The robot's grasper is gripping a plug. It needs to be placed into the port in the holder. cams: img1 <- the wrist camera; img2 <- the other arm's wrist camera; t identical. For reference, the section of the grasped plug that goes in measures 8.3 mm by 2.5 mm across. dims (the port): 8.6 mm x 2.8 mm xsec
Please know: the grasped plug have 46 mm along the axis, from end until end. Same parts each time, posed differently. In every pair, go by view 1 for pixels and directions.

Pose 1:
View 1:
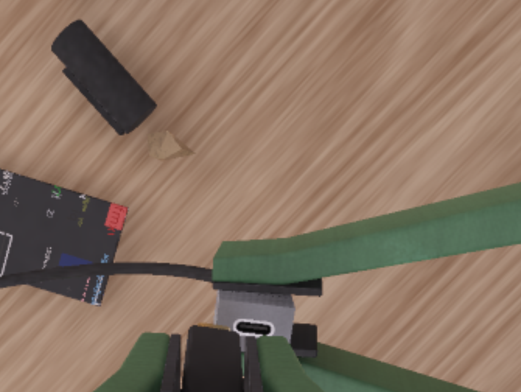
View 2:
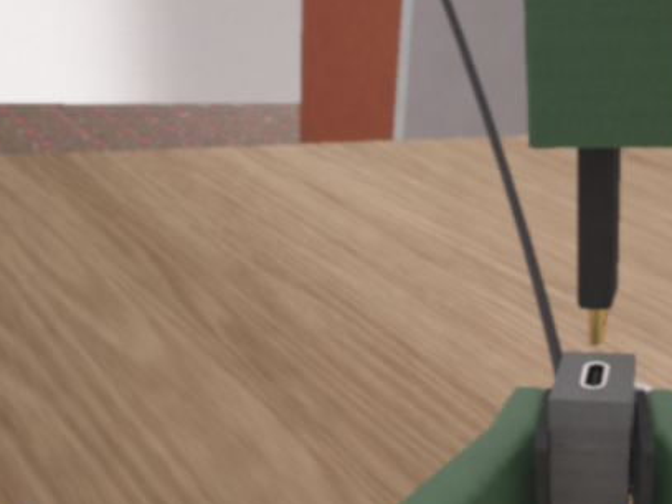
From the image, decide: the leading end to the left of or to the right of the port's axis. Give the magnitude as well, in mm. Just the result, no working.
9.6 mm left
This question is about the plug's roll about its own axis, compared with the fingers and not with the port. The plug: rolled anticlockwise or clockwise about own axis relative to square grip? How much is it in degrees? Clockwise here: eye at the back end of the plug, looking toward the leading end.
7° clockwise
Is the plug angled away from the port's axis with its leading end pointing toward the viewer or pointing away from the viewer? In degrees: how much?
0°
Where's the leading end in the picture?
[213, 328]
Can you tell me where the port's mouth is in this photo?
[253, 328]
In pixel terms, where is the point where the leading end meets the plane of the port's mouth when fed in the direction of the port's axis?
[213, 325]
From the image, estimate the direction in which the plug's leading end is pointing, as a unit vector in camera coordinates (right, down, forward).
[0.06, -0.32, 0.94]

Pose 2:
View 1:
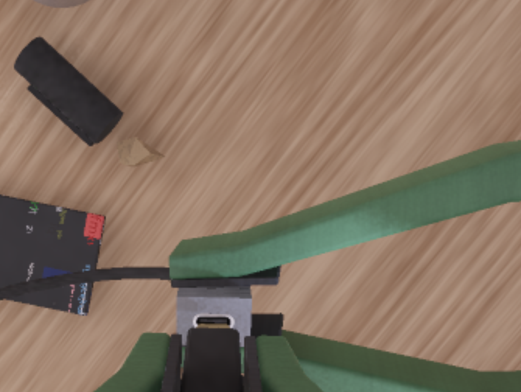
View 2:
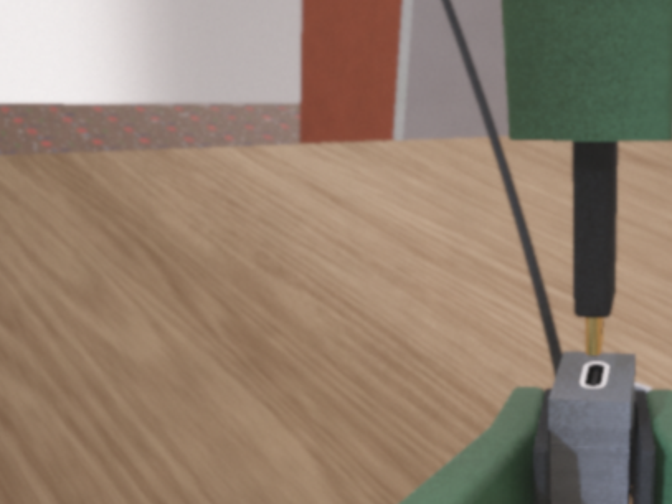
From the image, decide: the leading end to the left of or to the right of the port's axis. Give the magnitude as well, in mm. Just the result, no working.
0.0 mm
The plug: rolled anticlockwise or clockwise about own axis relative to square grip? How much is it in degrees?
0°
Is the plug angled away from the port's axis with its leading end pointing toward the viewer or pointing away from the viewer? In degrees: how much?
0°
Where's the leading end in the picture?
[213, 328]
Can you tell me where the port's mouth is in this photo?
[213, 321]
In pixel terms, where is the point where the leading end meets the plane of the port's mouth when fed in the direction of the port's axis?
[213, 321]
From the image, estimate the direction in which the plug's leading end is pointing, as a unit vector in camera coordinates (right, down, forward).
[0.06, -0.32, 0.94]

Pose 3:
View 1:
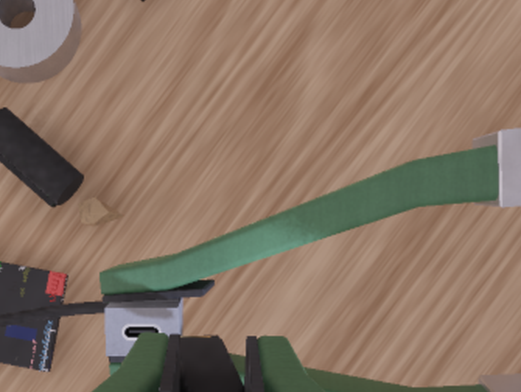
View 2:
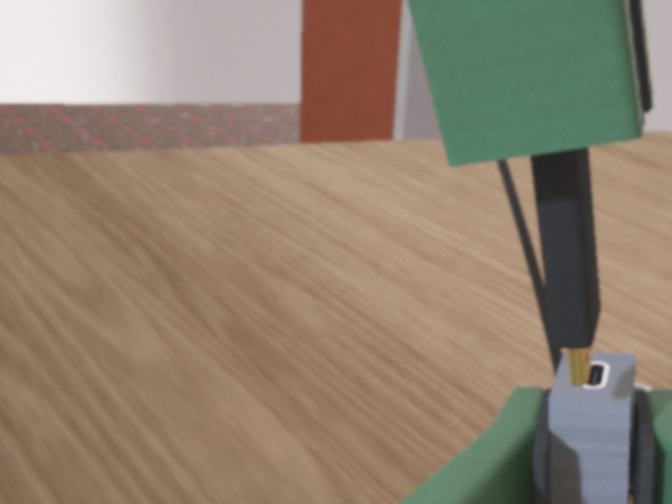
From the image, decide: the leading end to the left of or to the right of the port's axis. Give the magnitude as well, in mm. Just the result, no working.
13.4 mm right
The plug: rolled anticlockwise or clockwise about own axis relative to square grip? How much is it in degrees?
0°
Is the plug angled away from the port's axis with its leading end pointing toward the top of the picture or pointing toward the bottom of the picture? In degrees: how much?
4° up
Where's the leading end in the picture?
[194, 340]
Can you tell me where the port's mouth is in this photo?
[141, 332]
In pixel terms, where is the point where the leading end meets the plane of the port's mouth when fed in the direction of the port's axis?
[195, 335]
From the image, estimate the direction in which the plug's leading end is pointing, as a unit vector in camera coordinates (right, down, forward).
[-0.06, -0.24, 0.97]

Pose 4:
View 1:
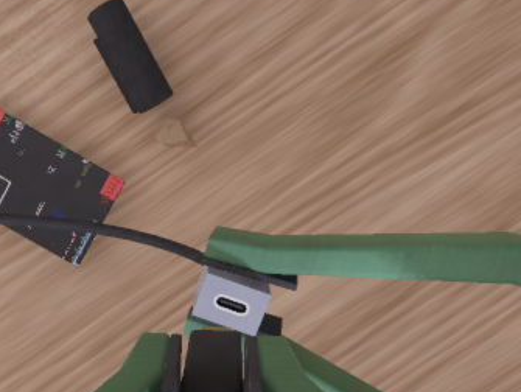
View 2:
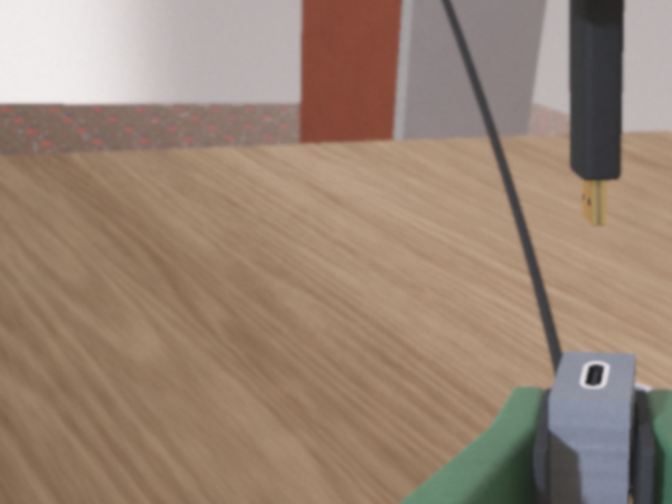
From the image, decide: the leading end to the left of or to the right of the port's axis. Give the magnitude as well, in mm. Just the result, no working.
4.0 mm left
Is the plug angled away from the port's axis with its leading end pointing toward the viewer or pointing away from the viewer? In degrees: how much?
1° away
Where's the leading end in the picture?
[216, 331]
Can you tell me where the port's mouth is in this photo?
[231, 305]
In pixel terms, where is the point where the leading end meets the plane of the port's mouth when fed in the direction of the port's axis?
[216, 302]
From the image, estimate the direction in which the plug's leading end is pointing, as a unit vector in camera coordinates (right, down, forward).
[0.08, -0.30, 0.95]

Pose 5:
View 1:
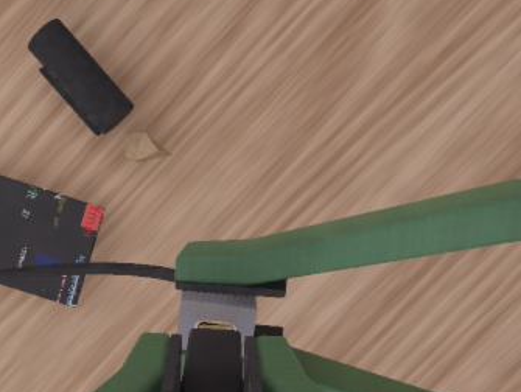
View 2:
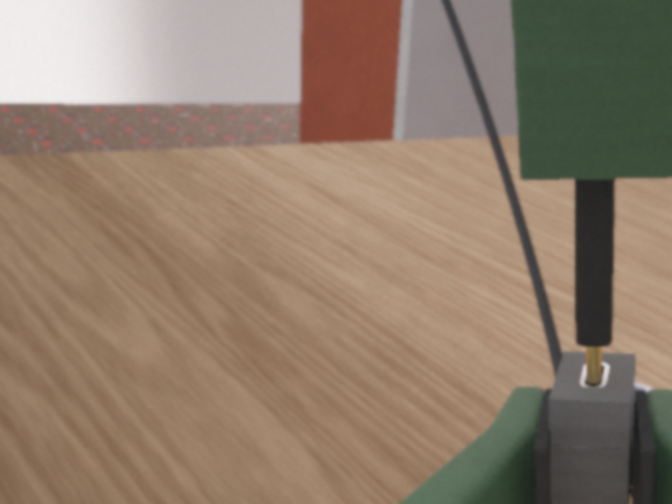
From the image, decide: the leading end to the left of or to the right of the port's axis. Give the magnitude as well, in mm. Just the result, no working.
0.0 mm
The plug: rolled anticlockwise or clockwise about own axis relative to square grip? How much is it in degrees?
2° clockwise
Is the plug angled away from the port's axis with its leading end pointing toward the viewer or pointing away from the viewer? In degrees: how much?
0°
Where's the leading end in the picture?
[215, 329]
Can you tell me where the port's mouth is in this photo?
[215, 329]
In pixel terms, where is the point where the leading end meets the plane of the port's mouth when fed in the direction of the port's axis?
[215, 329]
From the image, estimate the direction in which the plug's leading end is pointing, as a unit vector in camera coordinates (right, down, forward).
[0.07, -0.32, 0.95]
